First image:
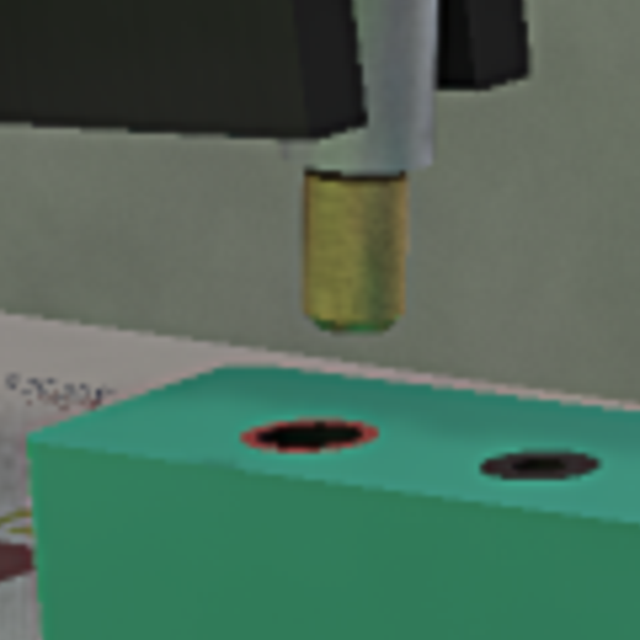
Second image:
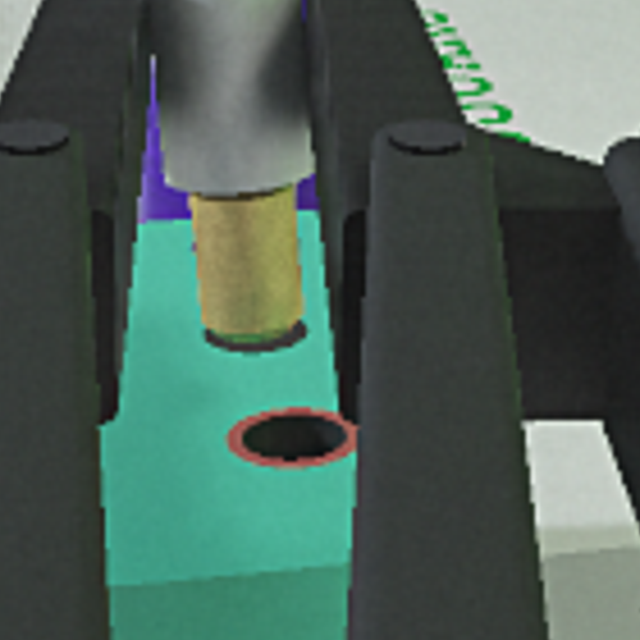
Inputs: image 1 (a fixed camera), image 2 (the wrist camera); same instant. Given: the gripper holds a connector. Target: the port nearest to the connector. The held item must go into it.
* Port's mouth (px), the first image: (309, 435)
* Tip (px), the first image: (352, 326)
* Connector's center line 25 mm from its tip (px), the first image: (359, 21)
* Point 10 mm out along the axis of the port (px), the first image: (303, 317)
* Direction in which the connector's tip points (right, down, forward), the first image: [-0.05, 0.92, 0.39]
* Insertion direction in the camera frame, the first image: [0.02, 0.92, 0.39]
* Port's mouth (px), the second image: (294, 437)
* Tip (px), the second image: (254, 329)
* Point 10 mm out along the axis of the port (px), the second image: (290, 330)
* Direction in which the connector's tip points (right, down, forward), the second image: [0.09, 0.98, 0.17]
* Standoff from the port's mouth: 9 mm
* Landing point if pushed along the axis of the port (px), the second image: (258, 425)
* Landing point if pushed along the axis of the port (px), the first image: (358, 432)

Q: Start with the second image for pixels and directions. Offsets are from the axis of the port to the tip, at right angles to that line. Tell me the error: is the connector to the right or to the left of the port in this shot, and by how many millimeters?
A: To the left, 3 millimeters

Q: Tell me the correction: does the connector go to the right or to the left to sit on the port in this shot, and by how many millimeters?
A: To the right, 3 millimeters

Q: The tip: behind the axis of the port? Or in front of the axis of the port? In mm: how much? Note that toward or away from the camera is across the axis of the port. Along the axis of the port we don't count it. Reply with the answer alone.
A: Behind, 3 mm

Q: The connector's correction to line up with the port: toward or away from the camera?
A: Toward

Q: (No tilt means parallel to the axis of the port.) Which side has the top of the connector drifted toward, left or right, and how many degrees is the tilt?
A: Left, 3°
